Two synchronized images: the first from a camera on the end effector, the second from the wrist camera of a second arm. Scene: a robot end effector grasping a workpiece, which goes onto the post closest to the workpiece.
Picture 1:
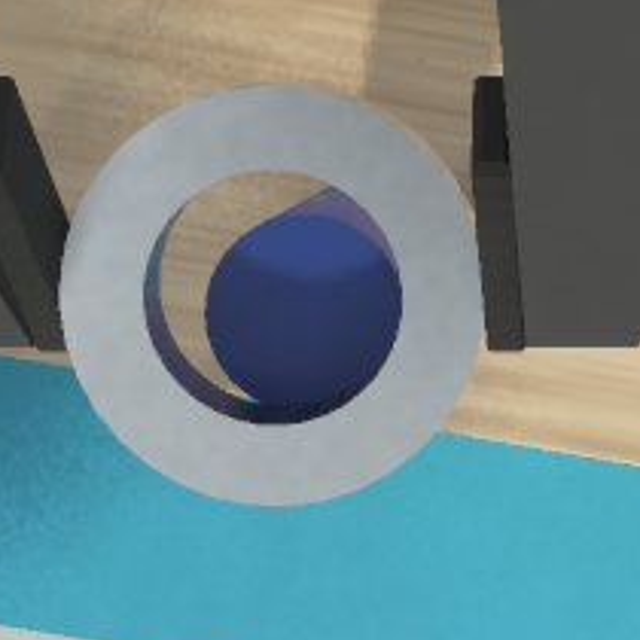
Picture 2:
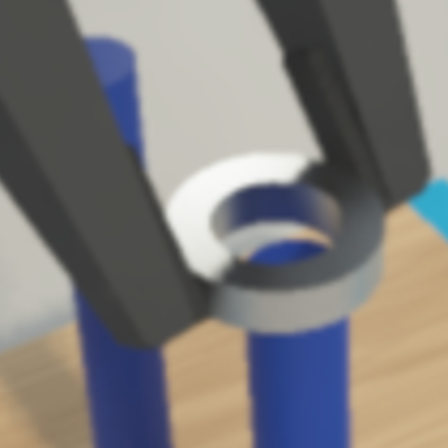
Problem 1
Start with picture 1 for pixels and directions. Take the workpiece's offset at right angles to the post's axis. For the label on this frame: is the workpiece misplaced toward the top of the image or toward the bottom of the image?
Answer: Top
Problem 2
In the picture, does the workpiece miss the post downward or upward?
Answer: It misses upward in the picture.
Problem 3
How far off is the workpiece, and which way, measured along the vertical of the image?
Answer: 1.4 mm toward the top
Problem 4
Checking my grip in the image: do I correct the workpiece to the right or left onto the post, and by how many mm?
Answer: Right, 0.9 mm
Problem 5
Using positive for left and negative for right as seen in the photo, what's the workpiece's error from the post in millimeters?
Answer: +0.9 mm
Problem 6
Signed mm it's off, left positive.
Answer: 0.9 mm
